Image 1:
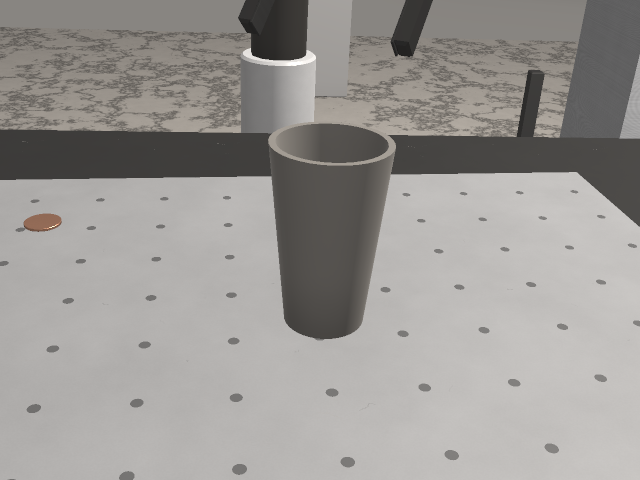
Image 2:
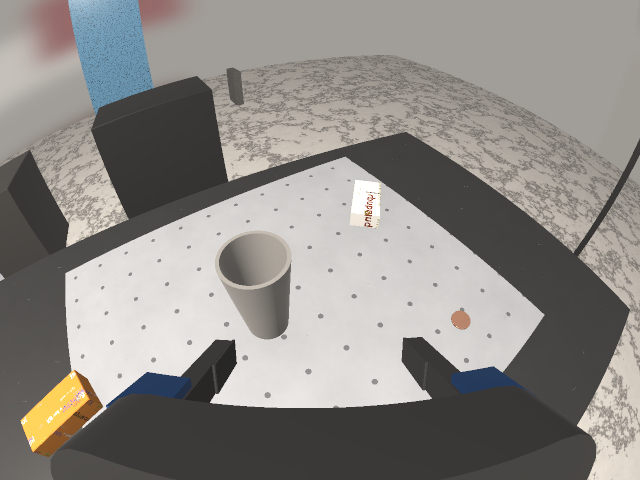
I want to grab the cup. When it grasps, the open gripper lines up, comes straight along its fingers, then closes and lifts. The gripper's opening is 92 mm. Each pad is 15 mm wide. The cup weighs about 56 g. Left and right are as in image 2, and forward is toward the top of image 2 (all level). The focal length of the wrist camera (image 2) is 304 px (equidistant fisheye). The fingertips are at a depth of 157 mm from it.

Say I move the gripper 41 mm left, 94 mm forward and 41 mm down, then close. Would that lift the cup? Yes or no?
Yes
